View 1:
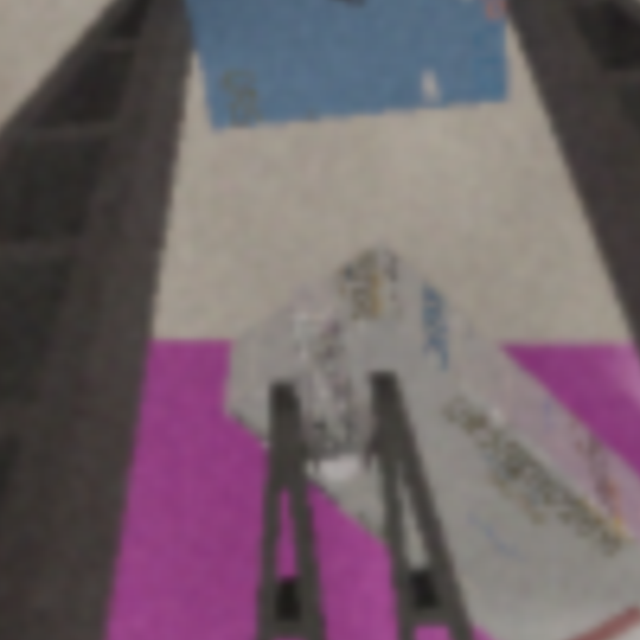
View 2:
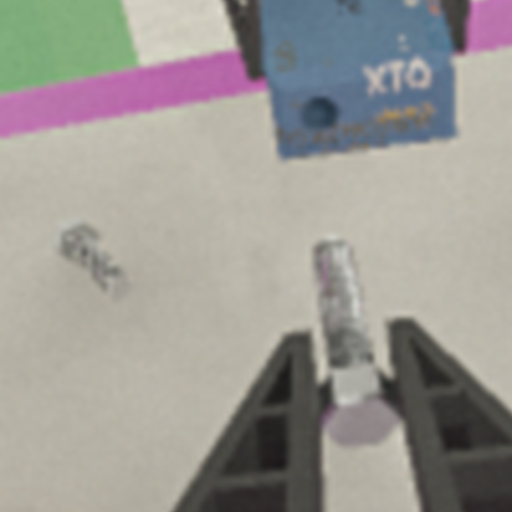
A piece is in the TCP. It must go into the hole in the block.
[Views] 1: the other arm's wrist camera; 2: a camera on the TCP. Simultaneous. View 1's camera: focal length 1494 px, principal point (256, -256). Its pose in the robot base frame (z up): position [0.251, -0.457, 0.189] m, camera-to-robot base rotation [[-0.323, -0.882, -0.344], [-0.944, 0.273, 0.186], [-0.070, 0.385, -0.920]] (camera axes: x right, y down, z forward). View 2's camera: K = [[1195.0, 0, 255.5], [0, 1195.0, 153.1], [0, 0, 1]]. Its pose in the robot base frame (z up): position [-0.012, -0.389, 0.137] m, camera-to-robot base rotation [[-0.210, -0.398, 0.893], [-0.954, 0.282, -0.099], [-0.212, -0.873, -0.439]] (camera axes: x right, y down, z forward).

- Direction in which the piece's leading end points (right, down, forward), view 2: [-0.07, -0.60, 0.80]
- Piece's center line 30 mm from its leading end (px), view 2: (360, 418)
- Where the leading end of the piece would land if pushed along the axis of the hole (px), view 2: (314, 108)
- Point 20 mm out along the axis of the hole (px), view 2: (329, 191)
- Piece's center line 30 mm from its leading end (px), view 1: (341, 443)
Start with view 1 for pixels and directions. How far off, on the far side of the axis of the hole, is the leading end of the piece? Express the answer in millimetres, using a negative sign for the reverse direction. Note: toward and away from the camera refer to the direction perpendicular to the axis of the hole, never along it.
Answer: -1
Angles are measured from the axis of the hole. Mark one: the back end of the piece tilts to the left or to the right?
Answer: right
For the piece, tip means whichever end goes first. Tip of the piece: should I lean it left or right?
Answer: Right.
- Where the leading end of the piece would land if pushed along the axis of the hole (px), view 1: (280, 92)
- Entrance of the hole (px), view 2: (319, 114)
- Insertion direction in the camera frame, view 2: [-0.03, -0.61, 0.80]
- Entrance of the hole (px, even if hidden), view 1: (286, 83)
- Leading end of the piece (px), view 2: (331, 251)
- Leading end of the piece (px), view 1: (311, 298)
